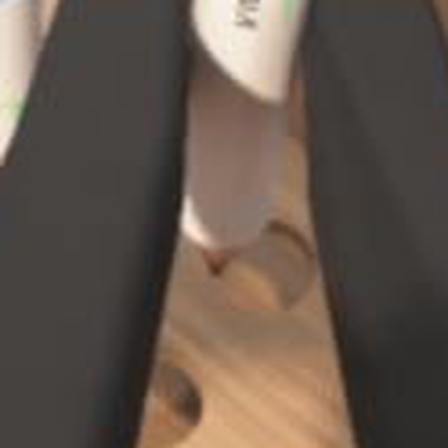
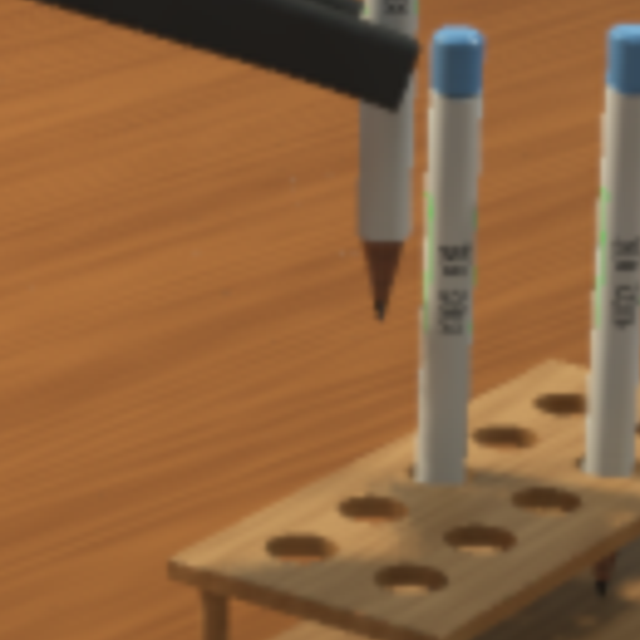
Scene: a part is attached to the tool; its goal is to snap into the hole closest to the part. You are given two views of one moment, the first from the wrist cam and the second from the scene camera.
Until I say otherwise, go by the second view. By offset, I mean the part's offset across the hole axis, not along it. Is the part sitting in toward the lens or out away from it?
in
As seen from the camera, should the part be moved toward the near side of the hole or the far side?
far
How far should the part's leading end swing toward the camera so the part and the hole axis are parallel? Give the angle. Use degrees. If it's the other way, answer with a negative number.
0
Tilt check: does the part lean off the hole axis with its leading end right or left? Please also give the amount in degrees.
0°
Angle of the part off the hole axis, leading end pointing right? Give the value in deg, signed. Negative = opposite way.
0
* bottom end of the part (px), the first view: (214, 273)
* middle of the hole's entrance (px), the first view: (151, 398)
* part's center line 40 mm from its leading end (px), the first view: (242, 65)
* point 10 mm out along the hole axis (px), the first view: (154, 365)
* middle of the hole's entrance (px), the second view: (373, 509)
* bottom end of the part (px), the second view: (380, 320)
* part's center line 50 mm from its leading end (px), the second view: (390, 22)
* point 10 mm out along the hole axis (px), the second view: (374, 454)
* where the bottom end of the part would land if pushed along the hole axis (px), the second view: (373, 521)
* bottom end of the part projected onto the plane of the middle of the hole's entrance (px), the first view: (197, 402)
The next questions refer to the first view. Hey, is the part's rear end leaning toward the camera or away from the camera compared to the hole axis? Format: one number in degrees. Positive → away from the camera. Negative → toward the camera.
0
